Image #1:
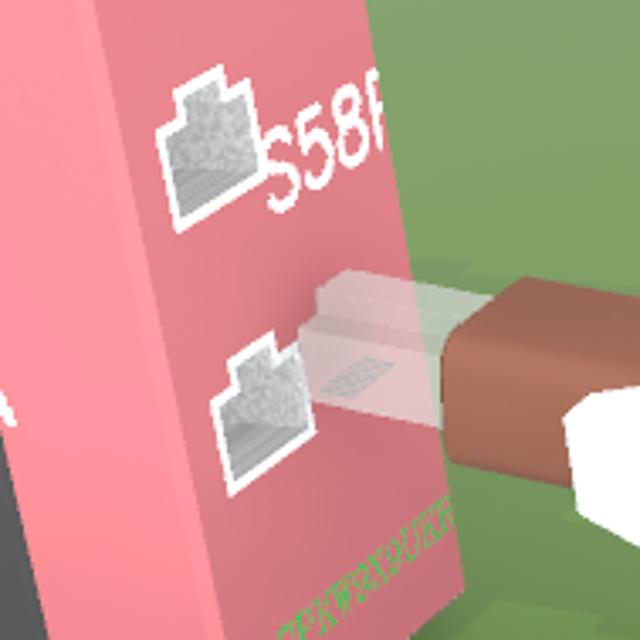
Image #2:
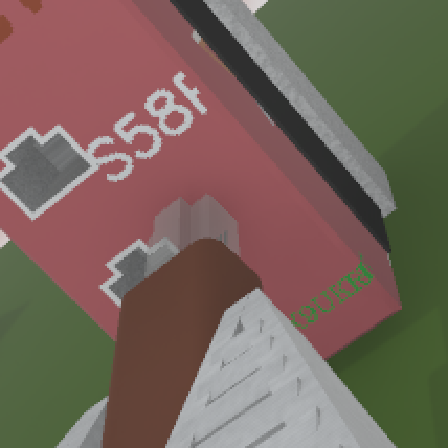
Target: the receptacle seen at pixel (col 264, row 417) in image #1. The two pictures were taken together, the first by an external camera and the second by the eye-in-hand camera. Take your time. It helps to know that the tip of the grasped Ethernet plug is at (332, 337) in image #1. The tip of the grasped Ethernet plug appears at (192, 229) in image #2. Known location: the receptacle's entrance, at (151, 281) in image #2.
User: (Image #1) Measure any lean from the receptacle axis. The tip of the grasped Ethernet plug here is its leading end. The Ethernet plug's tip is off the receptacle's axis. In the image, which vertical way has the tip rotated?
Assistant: Up
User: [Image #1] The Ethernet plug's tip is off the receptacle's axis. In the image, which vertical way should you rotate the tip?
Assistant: Down
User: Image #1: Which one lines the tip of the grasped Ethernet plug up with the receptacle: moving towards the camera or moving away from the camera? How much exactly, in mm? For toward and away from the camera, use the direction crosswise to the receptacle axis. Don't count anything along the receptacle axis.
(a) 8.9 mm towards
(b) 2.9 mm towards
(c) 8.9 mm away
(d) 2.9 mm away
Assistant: a
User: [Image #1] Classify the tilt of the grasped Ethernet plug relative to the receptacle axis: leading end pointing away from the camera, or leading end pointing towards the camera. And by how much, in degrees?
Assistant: towards, 4 degrees
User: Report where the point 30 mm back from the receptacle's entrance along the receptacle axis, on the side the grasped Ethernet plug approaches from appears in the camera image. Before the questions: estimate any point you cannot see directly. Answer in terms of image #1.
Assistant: (575, 438)
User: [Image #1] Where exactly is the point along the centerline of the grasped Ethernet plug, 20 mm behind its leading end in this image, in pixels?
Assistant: (538, 378)
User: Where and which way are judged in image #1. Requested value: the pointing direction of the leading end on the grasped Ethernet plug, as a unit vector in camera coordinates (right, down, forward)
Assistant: [-0.89, -0.21, 0.41]
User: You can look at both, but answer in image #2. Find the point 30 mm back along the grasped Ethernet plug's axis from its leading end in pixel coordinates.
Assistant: (191, 376)
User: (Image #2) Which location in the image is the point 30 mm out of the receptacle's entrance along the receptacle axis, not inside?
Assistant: (110, 418)
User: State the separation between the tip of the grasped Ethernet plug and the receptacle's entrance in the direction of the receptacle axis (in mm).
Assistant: 0.6 mm
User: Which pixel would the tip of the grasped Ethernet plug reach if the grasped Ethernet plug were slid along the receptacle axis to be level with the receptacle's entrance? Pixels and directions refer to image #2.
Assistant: (193, 227)
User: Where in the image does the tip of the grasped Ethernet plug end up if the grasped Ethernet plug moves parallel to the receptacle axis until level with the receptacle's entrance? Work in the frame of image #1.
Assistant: (326, 337)
